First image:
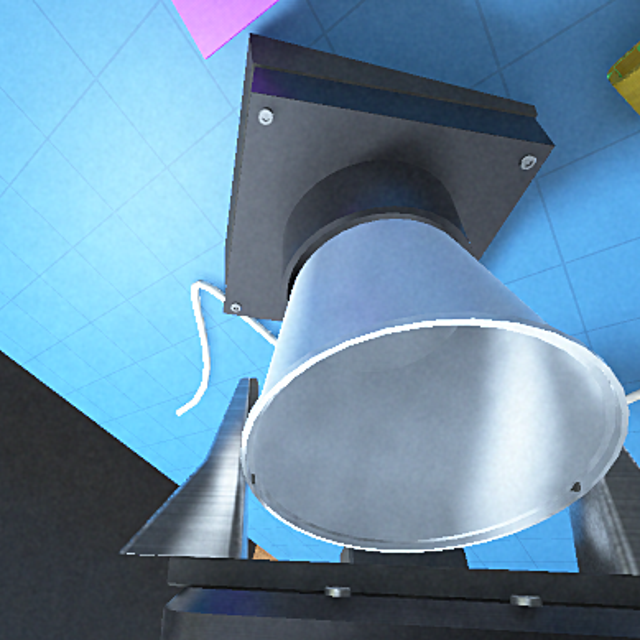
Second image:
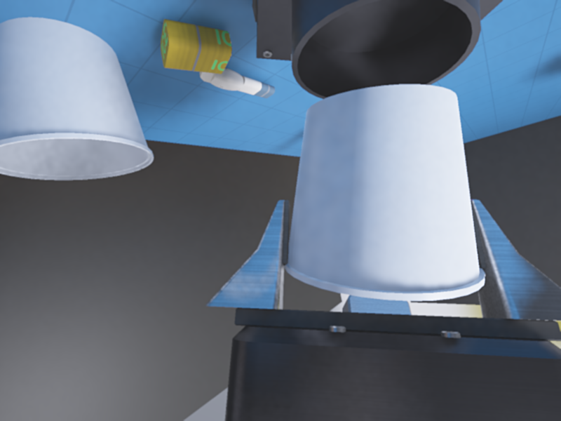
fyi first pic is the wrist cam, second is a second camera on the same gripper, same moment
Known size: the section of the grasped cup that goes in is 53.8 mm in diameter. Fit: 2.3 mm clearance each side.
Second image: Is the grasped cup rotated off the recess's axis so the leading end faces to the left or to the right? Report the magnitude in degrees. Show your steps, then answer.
Leading end at (375, 110)
50 mm back along its center line: (373, 236)
If it were straight, that would be at (377, 238)
The difference has a component of 4.3 px to the left
At about 2.69 px/mm, that's 4.3 / 2.69 = 1.6 mm
Its rear end leans asin(1.6 / 50) = 2° that way, so its leading end points to the right
Final answer: Right, 2°
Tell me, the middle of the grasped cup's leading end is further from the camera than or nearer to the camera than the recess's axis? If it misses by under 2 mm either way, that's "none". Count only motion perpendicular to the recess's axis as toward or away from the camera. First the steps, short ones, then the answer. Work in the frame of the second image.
The second image: leading end at (375, 110), recess at (376, 64)
The first image: leading end at (378, 305), recess at (373, 292)
Let g be the gap along the axis, d the offset away from the second image's camera, and s the offset to the right in the second image
s ≈ -0.6 mm
In the second image it looks 16.1 mm out along the axis: 0.86 g + 0.52 d = 16.1
In the first image it looks 4.2 mm out along the axis: 0.66 g - 0.75 d - 0.01 s = 4.2
Solving: g = 14.4 mm, d = 7.1 mm
Final answer: Further
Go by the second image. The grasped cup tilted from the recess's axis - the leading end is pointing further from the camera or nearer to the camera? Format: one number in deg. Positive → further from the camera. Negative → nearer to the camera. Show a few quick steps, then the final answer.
If it were straight, the grasped cup would be seen about 67° from end-on
It's seen about 76° from end-on
Its rear end leans 76 - 67 = 9° further from the camera, so its leading end points nearer to the camera
Final answer: -9
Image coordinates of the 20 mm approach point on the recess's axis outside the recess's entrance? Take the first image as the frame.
(380, 335)
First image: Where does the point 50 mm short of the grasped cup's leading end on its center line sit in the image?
(406, 426)
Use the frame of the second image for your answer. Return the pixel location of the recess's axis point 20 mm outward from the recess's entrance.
(376, 116)
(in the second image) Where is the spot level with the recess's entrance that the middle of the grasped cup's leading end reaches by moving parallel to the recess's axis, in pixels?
(374, 74)
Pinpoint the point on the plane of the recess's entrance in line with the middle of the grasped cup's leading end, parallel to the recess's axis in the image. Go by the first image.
(373, 275)
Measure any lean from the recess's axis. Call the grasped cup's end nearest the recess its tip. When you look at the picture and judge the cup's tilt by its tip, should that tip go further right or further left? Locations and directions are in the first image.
The tip should go further right.
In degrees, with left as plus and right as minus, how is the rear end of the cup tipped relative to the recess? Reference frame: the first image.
-2°
